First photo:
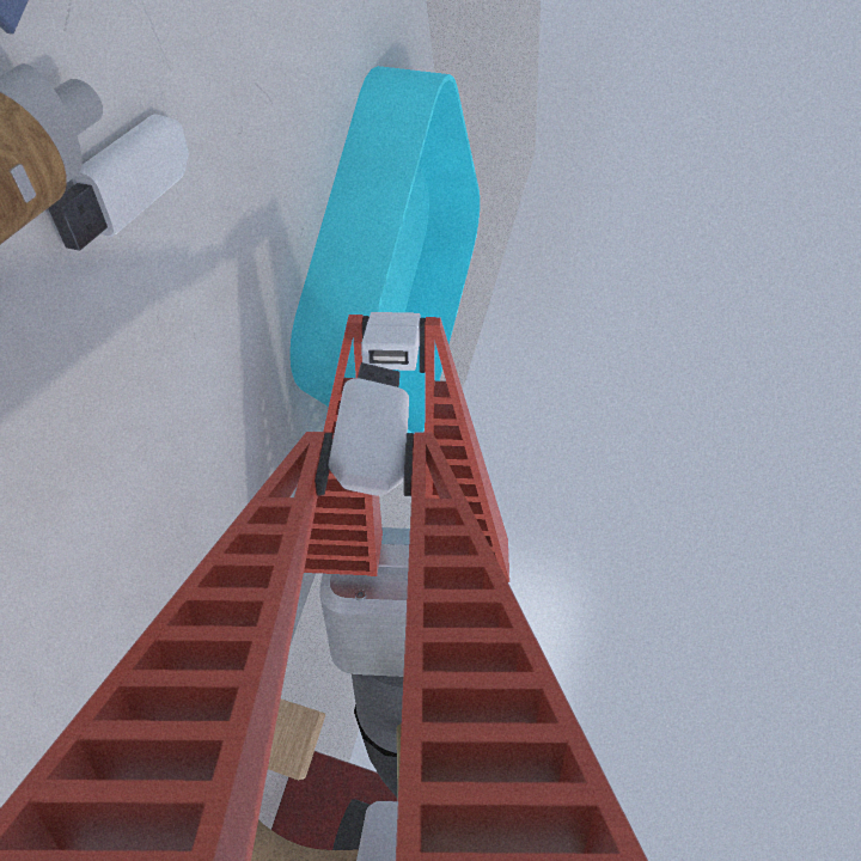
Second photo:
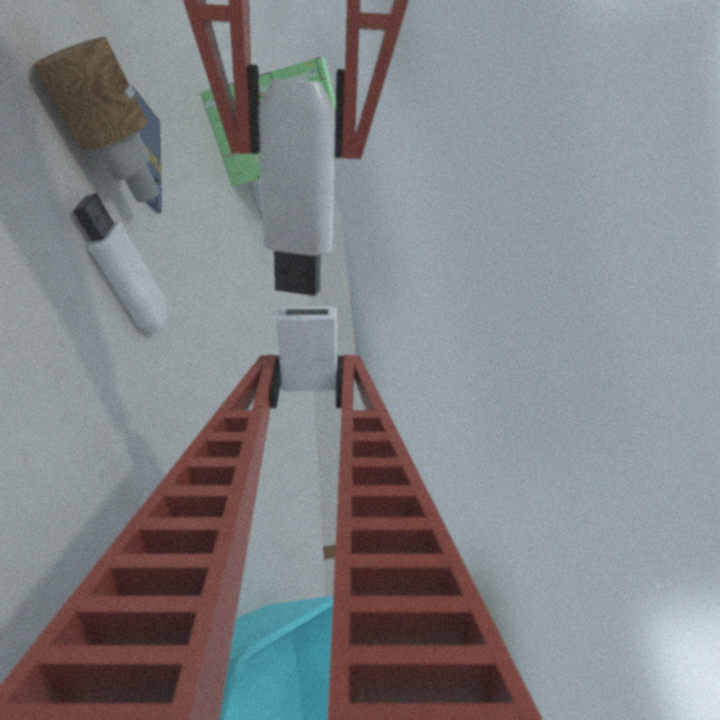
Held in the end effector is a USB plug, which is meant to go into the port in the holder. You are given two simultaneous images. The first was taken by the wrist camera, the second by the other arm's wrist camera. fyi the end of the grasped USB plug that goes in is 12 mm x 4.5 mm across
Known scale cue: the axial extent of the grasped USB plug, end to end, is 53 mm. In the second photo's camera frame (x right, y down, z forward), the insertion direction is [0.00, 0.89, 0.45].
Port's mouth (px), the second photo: (307, 311)
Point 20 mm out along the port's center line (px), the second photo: (304, 242)

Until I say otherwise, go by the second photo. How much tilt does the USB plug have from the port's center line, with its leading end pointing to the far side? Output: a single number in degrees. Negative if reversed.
2

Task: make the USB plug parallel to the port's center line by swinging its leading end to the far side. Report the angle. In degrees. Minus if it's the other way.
-2
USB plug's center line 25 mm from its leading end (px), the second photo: (297, 199)
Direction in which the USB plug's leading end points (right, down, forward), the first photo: [0.00, -0.57, 0.82]
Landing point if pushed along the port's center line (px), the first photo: (381, 361)
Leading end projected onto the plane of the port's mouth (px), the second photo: (298, 314)

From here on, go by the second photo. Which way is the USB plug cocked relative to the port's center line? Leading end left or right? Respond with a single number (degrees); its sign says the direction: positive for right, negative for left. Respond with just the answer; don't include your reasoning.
-3

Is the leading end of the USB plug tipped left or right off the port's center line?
Left
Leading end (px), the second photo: (297, 290)
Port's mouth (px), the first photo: (388, 357)
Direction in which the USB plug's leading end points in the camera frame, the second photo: [-0.05, 0.88, 0.47]

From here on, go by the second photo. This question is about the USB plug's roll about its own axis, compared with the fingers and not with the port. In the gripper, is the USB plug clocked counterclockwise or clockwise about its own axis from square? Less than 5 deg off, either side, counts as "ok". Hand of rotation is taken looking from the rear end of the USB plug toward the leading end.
Clockwise
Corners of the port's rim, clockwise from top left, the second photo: (286, 308), (328, 308), (328, 315), (284, 315)
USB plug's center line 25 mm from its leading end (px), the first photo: (373, 419)
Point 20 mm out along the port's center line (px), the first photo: (381, 390)
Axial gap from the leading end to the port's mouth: 6.9 mm
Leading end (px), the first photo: (379, 372)

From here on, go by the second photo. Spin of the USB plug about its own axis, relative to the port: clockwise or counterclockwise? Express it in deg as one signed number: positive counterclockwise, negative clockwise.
-15

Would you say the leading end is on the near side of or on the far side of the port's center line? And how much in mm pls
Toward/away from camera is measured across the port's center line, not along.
1.5 mm to the near side

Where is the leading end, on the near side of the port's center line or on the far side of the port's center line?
Near side
